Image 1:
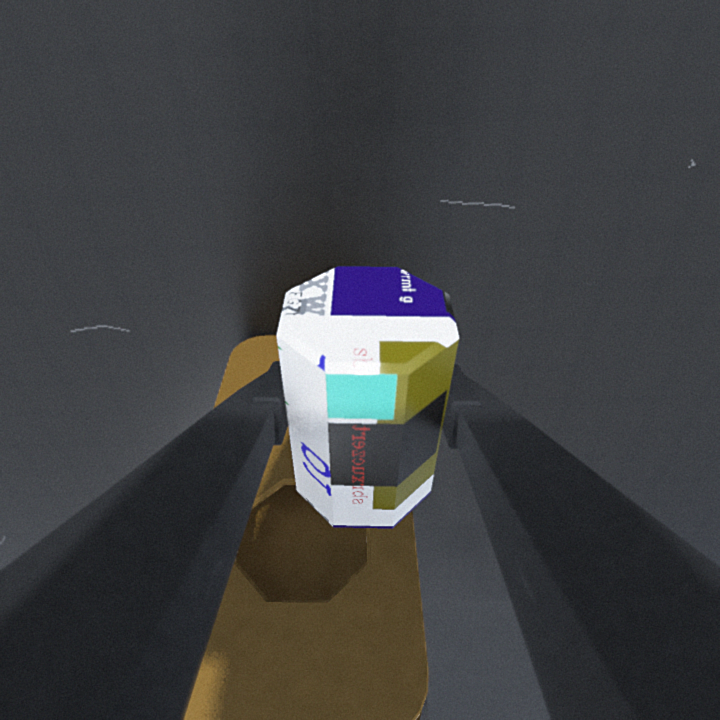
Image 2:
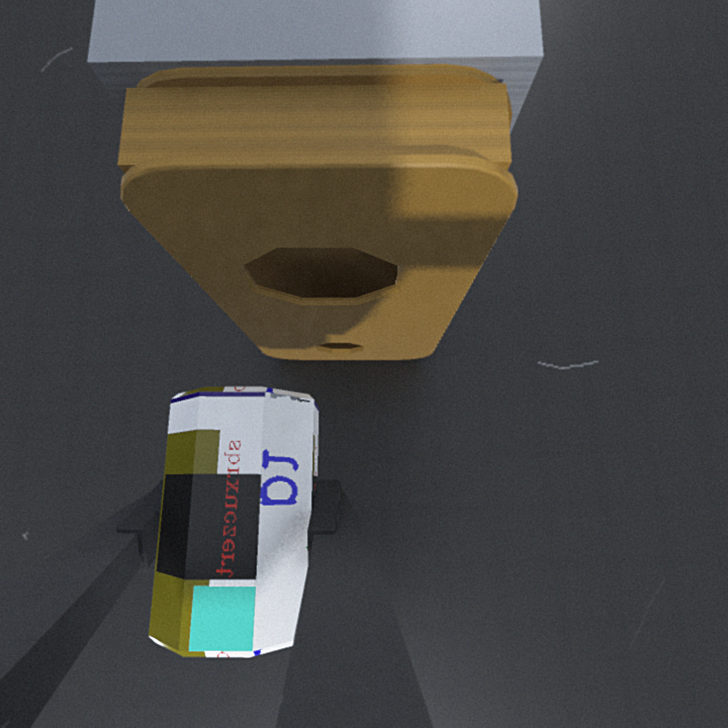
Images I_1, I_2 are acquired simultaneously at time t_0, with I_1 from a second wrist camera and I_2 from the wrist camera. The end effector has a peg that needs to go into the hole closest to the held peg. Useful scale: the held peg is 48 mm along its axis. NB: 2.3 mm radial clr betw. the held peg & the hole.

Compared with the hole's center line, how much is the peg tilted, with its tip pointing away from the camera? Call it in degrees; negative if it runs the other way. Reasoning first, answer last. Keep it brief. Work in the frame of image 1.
If it were straight, the peg would be seen about 37° from end-on
It's seen about 35° from end-on
Its rear end leans 37 - 35 = 2° closer to the camera, so its tip points farther from the camera
=> +2
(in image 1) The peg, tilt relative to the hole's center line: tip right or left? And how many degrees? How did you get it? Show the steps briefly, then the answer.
Tip at x=363, y=471
30 mm back along its center line: x=365, y=382
If it were straight, that would be at x=366, y=378
The difference has a component of 0.8 px left
At about 5.0 px/mm, that's 0.8 / 5.0 = 0.2 mm
Its rear end leans asin(0.2 / 30) = 0° that way
=> 0°
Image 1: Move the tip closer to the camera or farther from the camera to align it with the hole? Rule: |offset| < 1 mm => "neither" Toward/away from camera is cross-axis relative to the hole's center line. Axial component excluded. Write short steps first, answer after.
Image 1: tip at x=363, y=471, hole at x=303, y=534
Image 2: tip at x=249, y=398, hole at x=323, y=280
Let g be the gap along the axis, d the offset away from image 1's camera, and s the offset to the right in image 1
s ≈ 16.0 mm
In image 1 it looks 11.8 mm out along the axis: 0.52 g + 0.85 d - 0.09 s = 11.8
In image 2 it looks 26.7 mm out along the axis: 0.94 g + 0.35 d + 0.06 s = 26.7
Solving: g = 27.9 mm, d = -1.5 mm
=> Farther
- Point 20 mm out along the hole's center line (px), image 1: x=298, y=490
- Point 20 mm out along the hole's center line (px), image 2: x=321, y=363
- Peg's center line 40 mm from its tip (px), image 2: x=238, y=591
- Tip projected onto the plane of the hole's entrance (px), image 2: x=255, y=280
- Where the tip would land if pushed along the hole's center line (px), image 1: x=361, y=535
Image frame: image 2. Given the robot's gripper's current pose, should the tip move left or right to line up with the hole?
Right
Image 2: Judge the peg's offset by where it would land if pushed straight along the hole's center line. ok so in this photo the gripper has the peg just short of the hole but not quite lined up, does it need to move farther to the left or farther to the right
farther to the right
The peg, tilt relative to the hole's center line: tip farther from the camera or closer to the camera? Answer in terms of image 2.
Farther
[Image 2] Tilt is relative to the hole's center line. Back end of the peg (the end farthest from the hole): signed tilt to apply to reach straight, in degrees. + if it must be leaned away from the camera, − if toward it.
2°
